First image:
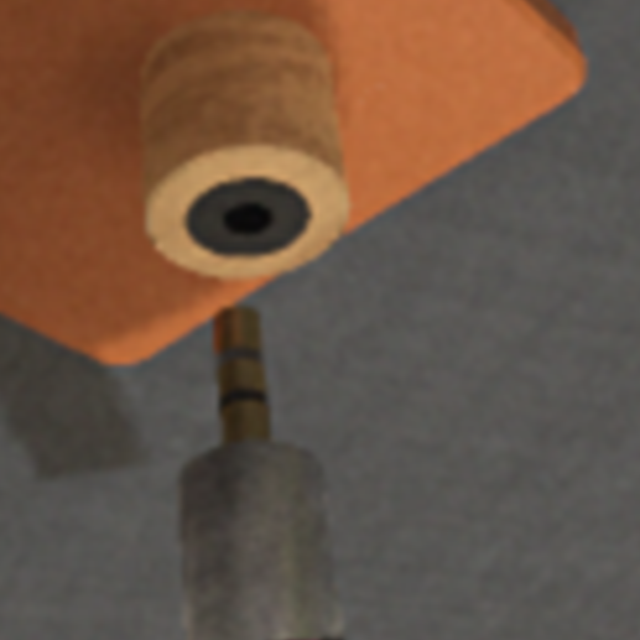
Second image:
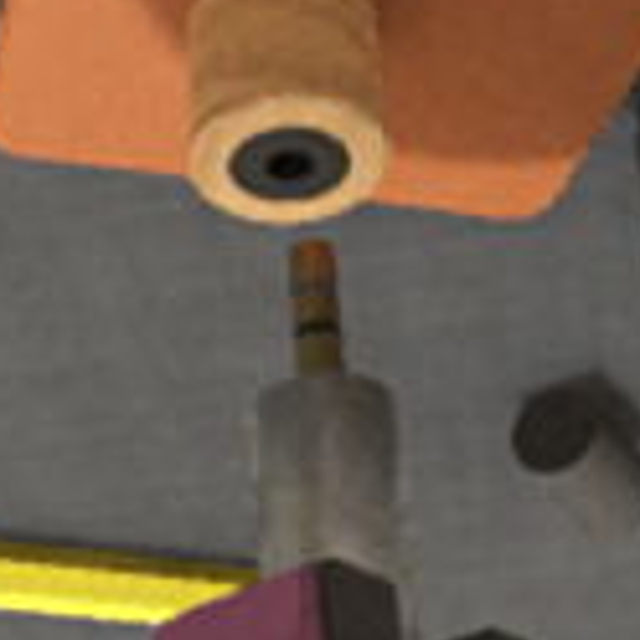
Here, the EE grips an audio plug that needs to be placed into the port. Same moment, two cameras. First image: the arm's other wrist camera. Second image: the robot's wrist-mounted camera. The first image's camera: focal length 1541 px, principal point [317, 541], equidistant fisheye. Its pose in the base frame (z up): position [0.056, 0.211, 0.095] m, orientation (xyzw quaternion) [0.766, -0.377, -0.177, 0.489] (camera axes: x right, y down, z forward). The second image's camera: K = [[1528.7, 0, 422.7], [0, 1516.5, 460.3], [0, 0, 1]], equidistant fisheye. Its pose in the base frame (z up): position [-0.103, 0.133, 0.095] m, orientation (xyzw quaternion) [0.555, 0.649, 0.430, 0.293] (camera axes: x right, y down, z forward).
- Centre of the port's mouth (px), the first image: [248, 218]
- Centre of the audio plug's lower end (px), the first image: [235, 313]
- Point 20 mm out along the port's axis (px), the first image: [269, 442]
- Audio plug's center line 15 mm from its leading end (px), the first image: [251, 491]
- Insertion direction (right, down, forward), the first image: [-0.10, -0.88, 0.46]
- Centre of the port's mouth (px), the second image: [289, 165]
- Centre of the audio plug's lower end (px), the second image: [311, 246]
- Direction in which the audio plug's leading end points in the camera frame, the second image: [-0.10, -0.88, 0.46]
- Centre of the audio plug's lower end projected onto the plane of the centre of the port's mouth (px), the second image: [304, 156]
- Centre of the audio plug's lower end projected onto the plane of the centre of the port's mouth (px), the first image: [228, 222]
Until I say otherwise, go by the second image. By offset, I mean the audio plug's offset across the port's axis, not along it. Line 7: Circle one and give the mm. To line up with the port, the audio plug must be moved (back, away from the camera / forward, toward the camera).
Back, away from the camera, 1 mm
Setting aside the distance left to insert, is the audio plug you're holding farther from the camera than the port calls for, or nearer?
Nearer
